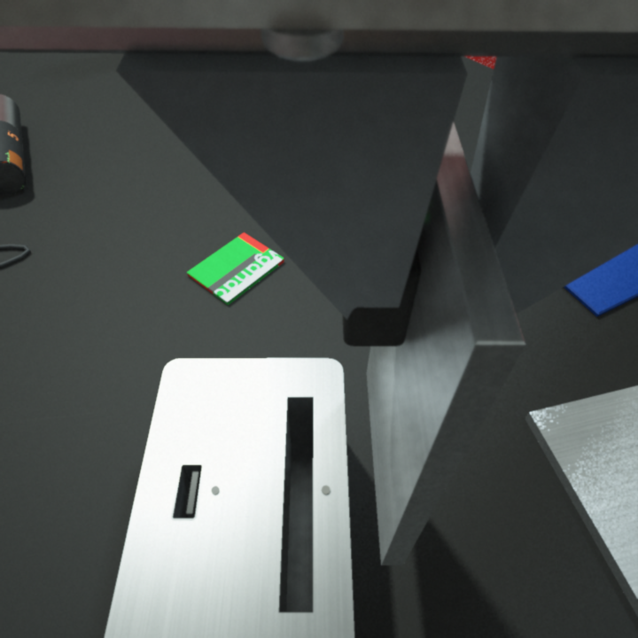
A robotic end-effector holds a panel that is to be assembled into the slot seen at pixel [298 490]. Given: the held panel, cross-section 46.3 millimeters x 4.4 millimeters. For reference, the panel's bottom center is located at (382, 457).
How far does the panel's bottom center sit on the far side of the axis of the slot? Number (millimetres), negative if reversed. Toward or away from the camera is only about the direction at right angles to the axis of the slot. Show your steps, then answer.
Bottom at (382, 457), slot at (298, 490)
Gap along the axis ≈ 2.0 mm
Pushed straight in, it lands at (381, 461)
Its miss has a component of 38.9 px further from the camera
Scale that way ≈ 4.19 px/mm
Offset = 38.9 / 4.19 = 9.3 mm
=> +9.3

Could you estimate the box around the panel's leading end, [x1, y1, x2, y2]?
[366, 373, 402, 565]

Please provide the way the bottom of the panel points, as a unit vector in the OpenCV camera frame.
[-0.01, 0.63, 0.78]

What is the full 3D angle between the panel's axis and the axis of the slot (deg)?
0°
